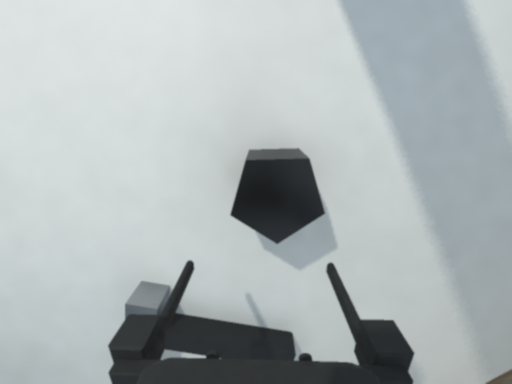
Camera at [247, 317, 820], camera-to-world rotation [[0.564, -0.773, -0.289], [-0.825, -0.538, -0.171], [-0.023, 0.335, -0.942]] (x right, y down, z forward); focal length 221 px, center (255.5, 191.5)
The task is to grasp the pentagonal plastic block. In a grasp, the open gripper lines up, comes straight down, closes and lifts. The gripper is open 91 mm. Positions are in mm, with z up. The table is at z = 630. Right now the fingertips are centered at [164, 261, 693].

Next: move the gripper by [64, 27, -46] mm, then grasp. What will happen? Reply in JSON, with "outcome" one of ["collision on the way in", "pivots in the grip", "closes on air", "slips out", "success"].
{"outcome": "success"}

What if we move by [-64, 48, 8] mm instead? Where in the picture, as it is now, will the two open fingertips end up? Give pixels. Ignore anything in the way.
[88, 300] and [216, 303]

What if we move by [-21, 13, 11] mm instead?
[157, 286] and [294, 289]
